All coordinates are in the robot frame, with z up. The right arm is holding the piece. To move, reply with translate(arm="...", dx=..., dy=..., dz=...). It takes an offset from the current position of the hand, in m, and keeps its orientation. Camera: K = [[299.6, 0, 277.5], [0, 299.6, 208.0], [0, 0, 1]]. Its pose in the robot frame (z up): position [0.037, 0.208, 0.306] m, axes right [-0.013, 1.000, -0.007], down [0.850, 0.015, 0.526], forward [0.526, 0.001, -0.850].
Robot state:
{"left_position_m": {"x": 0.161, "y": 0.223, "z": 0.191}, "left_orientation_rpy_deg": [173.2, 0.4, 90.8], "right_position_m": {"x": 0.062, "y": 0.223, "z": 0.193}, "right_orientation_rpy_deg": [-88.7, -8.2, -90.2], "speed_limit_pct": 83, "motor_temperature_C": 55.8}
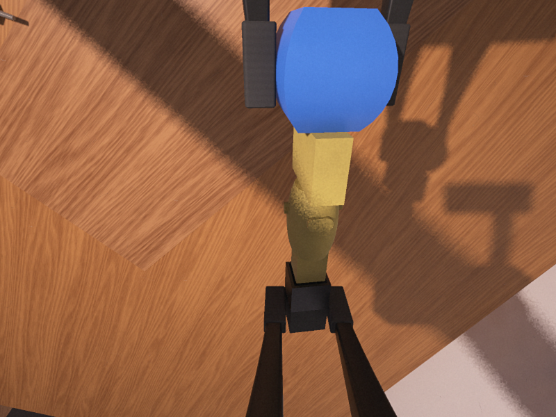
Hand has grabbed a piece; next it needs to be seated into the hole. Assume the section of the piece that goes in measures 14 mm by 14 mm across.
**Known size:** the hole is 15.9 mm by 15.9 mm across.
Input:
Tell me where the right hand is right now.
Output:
{"x": 0.062, "y": 0.223, "z": 0.193}
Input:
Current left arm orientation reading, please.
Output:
[173.2, 0.4, 90.8]
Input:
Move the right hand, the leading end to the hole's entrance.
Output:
translate(arm="right", dx=0.000, dy=0.000, dz=0.000)
